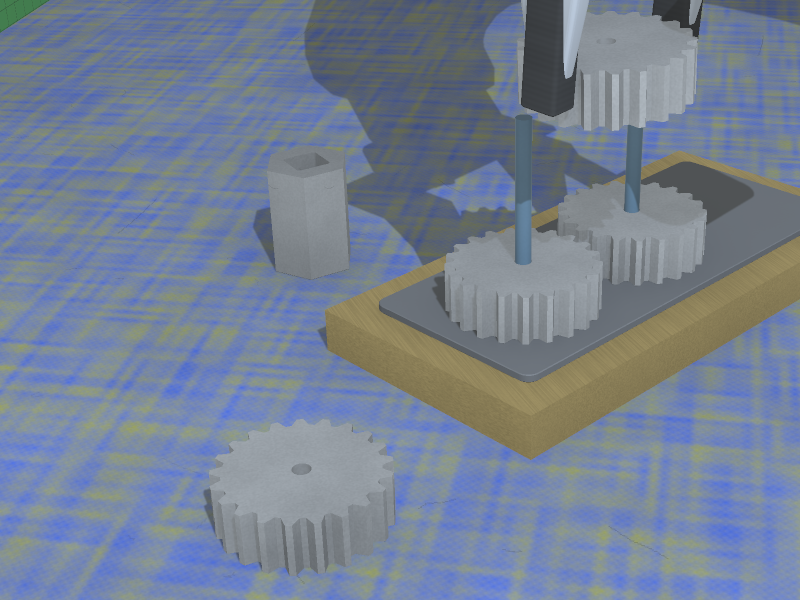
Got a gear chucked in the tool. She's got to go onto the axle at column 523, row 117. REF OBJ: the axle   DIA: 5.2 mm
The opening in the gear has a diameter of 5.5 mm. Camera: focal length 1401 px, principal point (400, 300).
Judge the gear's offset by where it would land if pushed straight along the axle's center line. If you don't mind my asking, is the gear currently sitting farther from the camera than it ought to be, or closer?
closer
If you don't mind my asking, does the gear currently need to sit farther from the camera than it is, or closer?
farther
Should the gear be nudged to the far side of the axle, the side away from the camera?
Yes
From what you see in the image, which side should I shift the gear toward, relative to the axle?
The left
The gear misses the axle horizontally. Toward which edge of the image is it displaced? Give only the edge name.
right
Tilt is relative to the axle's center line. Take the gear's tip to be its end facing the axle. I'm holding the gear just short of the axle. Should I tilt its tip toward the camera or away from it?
Toward the camera.
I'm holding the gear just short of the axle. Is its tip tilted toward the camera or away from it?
Away from the camera.
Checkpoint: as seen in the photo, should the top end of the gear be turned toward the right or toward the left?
right
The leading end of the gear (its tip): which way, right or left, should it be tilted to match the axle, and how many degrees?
Left, 2°
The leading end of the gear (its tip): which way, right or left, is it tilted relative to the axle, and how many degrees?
Right, 2°
